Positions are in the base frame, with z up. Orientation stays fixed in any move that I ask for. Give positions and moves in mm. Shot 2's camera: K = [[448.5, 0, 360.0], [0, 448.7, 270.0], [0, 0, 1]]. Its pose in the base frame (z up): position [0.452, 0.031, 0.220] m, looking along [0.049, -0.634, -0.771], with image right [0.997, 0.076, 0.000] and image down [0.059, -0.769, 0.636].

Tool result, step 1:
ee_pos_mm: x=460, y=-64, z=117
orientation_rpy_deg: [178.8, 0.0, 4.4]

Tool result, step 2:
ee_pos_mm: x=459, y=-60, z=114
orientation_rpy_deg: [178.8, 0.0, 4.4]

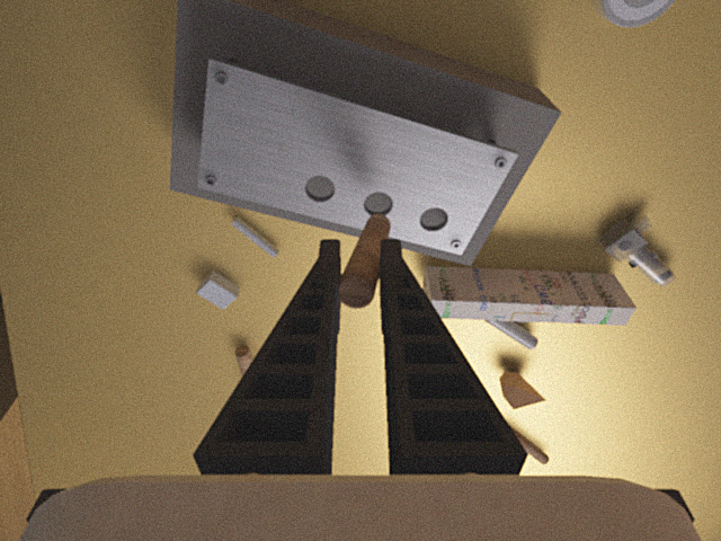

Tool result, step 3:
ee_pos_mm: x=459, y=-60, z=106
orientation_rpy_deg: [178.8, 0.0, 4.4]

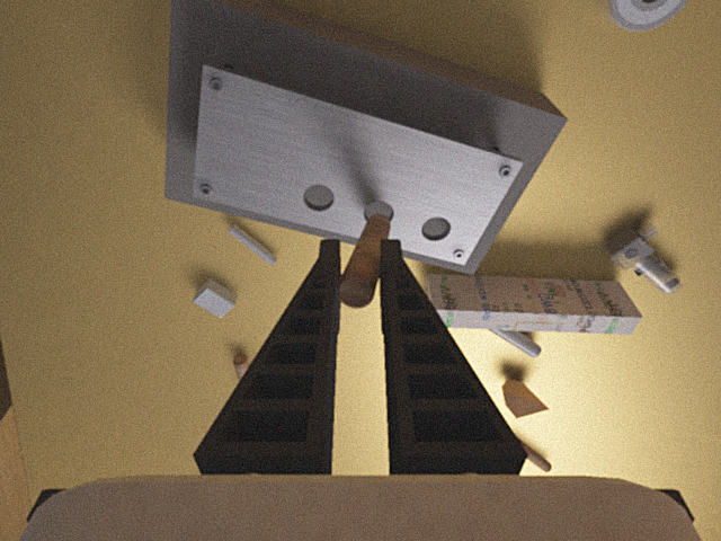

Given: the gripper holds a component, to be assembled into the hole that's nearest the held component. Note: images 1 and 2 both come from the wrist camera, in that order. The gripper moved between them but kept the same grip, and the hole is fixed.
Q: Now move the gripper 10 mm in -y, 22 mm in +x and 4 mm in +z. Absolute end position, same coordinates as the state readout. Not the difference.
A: x=481, y=-70, z=110
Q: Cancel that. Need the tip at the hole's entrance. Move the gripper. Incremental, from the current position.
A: x=0, y=3, z=-4
